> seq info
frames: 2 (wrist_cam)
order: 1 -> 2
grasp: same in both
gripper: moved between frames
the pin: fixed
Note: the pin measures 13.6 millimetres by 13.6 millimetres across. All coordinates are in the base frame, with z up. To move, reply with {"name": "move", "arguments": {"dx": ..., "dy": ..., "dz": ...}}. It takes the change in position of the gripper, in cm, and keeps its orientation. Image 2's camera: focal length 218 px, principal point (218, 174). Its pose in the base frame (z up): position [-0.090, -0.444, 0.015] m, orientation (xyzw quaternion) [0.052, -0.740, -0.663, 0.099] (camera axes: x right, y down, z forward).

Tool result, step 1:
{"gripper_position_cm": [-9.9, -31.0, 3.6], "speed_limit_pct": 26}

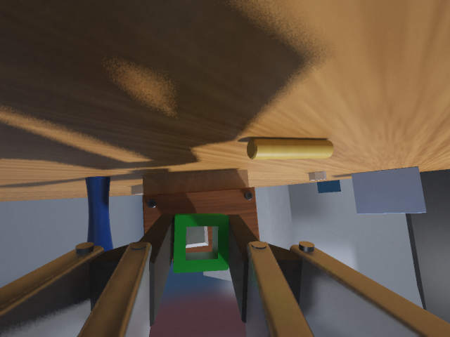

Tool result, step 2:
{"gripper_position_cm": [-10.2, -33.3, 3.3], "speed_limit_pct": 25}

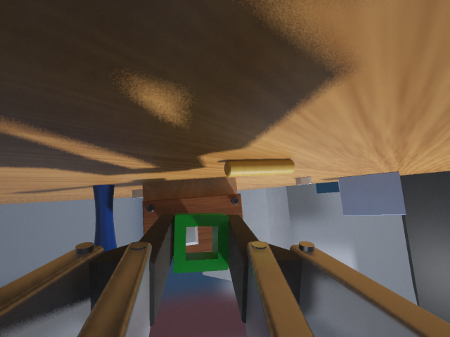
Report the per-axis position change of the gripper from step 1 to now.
[-0.3, -2.3, -0.3]

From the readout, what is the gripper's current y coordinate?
-33.3 cm

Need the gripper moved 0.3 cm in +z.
{"name": "move", "arguments": {"dx": 0.0, "dy": 0.0, "dz": 0.3}}
